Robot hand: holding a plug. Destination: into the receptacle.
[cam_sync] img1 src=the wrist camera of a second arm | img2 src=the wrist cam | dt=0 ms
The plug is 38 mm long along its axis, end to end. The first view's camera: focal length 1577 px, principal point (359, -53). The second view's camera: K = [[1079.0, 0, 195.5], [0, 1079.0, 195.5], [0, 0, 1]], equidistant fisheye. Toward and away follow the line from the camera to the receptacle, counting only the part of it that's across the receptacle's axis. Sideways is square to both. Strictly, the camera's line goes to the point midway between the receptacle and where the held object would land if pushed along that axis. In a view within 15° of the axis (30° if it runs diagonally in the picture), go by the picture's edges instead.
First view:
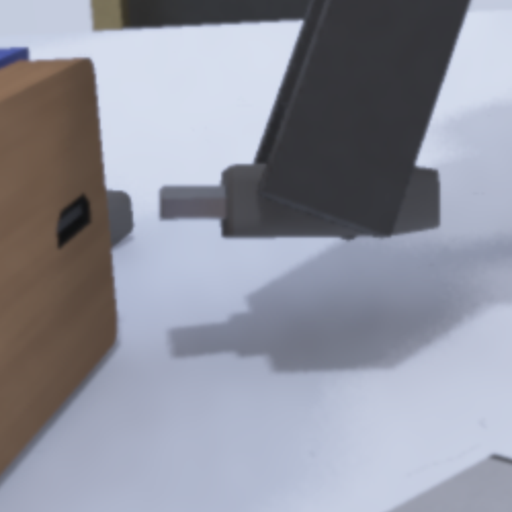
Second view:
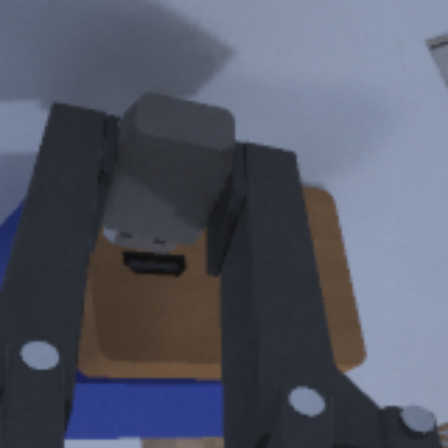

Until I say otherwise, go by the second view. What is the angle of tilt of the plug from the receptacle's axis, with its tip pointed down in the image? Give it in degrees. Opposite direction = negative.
14

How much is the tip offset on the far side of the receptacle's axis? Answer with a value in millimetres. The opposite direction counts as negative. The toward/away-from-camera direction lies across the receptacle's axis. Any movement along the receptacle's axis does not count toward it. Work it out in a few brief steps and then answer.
The second view: tip at (139, 239), receptacle at (155, 263)
The first view: tip at (159, 203), receptacle at (73, 218)
Let g be the gap along the axis, d the offset away from the second view's camera, and s the offset downward in the second view
s ≈ -5.5 mm
In the second view it looks 0.5 mm out along the axis: 0.61 g + 0.8 d + 0.02 s = 0.5
In the first view it looks 11.8 mm out along the axis: 0.95 g - 0.21 d - 0.25 s = 11.8
Solving: g = 9.5 mm, d = -6.5 mm
Answer: -6.5

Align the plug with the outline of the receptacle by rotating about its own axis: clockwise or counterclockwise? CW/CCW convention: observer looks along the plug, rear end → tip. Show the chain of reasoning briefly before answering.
Across its tip, its midline runs from (102, 232) to (176, 246)
Matched to the receptacle, that would run from (102, 241) to (176, 237)
So it's rolled about 16° clockwise
Answer: counterclockwise

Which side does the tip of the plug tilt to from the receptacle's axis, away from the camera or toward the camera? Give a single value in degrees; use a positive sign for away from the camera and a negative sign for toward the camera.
10
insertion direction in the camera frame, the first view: [-0.99, 0.06, 0.15]
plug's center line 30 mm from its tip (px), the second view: (174, 149)
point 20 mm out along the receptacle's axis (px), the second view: (208, 223)
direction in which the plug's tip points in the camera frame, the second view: [-0.23, 0.51, 0.83]
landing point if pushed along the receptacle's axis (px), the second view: (116, 258)
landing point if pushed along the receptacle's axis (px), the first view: (93, 206)

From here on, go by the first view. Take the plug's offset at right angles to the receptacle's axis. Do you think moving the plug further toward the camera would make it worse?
No
